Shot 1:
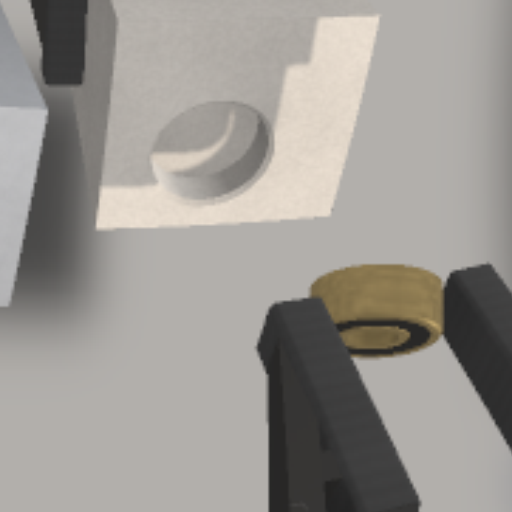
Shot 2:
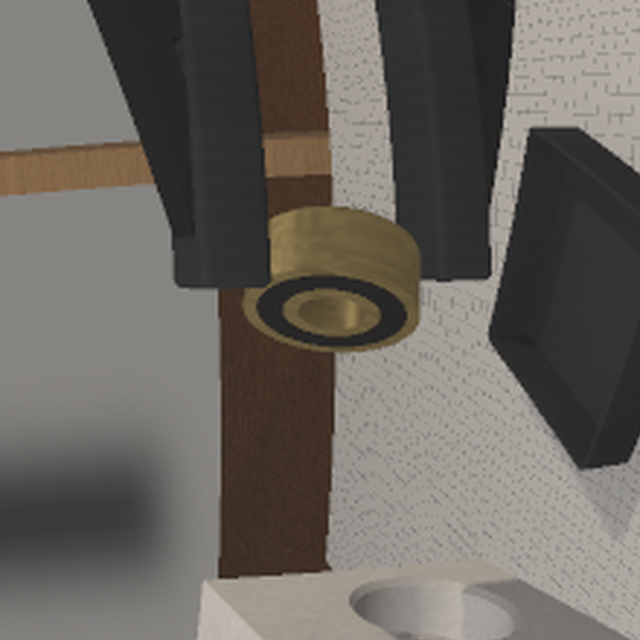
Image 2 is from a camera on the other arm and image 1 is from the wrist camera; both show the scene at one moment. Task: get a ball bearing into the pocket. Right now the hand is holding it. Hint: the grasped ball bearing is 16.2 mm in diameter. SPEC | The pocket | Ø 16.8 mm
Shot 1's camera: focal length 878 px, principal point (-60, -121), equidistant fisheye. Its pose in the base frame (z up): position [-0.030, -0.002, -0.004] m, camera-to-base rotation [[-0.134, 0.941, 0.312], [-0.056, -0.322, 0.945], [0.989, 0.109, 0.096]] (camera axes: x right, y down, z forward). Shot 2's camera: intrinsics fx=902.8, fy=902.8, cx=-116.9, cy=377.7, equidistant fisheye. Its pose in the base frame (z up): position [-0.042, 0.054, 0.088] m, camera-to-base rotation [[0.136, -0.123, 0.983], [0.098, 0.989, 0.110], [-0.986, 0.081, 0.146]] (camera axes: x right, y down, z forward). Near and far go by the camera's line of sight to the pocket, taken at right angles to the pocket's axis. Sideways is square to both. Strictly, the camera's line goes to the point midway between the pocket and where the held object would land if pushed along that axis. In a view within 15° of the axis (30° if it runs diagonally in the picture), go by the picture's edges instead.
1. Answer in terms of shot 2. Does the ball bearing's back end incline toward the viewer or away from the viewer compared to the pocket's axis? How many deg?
Away, 29 degrees
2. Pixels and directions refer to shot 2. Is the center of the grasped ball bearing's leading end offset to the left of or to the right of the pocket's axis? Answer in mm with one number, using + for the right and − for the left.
-13
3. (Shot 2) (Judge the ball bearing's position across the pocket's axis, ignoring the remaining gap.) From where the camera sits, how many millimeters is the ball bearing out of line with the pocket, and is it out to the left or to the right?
13 mm, to the left
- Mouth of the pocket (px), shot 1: (212, 155)
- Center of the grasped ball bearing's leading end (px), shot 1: (376, 290)
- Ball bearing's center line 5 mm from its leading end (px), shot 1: (373, 329)
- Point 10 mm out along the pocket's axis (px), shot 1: (228, 200)
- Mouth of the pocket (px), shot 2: (436, 607)
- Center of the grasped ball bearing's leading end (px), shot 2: (331, 313)
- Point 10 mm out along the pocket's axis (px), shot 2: (450, 509)
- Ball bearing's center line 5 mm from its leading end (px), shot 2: (333, 264)
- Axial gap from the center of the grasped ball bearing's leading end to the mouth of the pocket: 28 mm
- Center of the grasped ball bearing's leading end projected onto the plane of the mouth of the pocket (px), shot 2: (305, 617)
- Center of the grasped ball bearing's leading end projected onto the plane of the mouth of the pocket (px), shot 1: (307, 156)
